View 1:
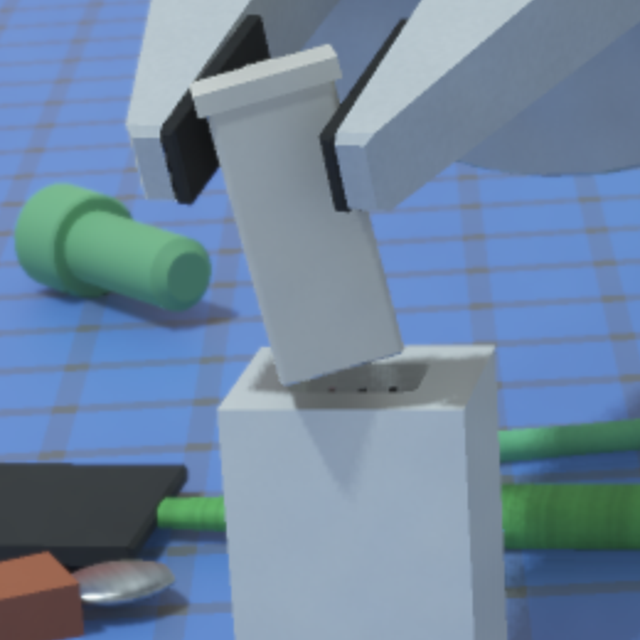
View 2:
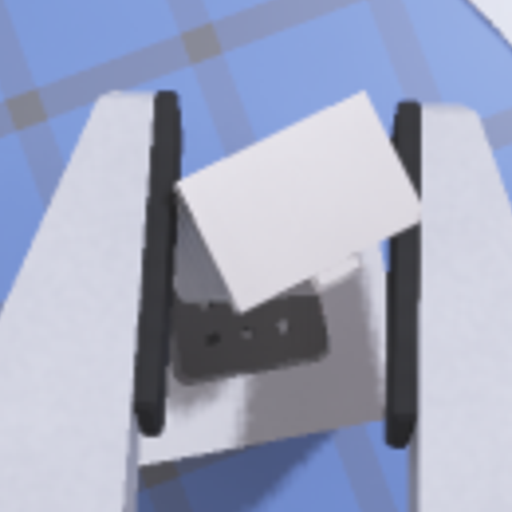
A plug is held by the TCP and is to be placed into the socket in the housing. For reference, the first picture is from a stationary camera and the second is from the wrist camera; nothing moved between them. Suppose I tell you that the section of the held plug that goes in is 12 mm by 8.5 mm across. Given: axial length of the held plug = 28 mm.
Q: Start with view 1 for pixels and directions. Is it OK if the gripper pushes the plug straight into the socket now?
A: No. Swing the plug's rear end 11.3 deg right and 3.4 deg closer to the camera, pivoting on its tip. Turn it 16.0 deg clockwise, as seen from its rear end. Shift the plug 2 mm right and 7 mm farther from the camera. Then slide it straight in.

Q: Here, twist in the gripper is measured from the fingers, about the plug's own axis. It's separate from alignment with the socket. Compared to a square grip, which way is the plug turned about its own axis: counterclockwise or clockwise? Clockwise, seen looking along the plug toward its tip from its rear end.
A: Counterclockwise
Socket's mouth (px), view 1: (358, 377)
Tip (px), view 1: (340, 360)
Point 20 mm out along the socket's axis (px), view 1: (347, 173)
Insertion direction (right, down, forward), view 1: [0.07, 0.92, 0.39]
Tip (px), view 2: (226, 223)
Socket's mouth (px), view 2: (243, 316)
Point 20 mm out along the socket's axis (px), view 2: (236, 321)
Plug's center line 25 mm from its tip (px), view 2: (293, 203)
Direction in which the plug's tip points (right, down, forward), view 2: [-0.18, 0.13, 0.97]
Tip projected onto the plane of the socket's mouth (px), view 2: (228, 224)
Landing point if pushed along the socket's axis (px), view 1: (342, 401)

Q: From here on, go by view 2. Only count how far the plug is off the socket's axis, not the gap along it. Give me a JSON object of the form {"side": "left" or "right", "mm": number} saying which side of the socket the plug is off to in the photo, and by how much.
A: {"side": "left", "mm": 1}
